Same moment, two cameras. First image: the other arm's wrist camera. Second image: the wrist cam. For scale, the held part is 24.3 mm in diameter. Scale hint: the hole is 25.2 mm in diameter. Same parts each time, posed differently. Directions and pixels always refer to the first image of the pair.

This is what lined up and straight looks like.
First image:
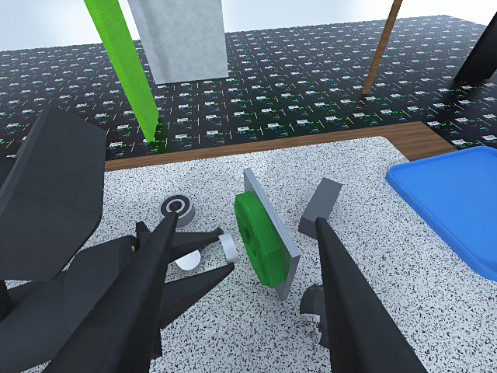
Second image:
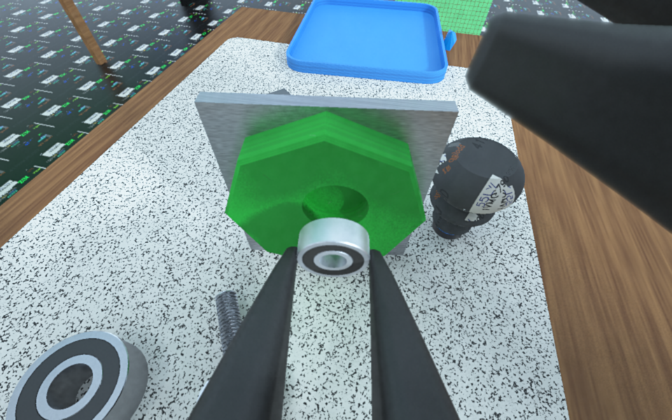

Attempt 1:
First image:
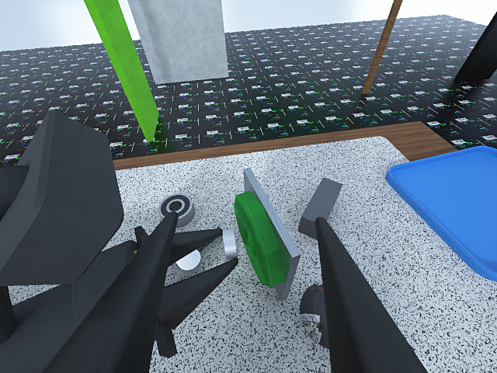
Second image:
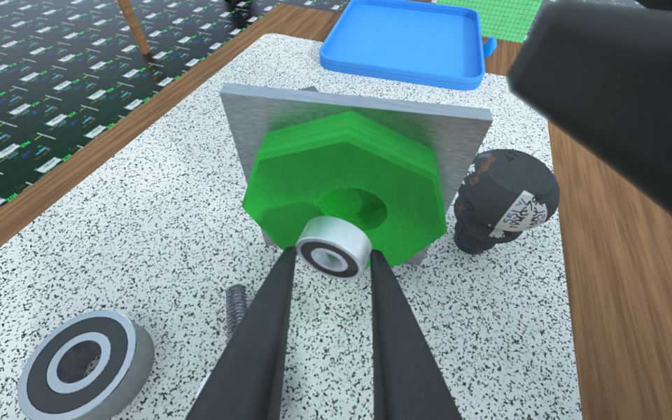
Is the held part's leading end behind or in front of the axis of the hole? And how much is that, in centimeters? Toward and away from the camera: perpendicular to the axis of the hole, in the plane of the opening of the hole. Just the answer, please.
0.4 cm behind

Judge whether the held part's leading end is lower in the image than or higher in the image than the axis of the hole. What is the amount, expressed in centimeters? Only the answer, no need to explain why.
0.2 cm higher
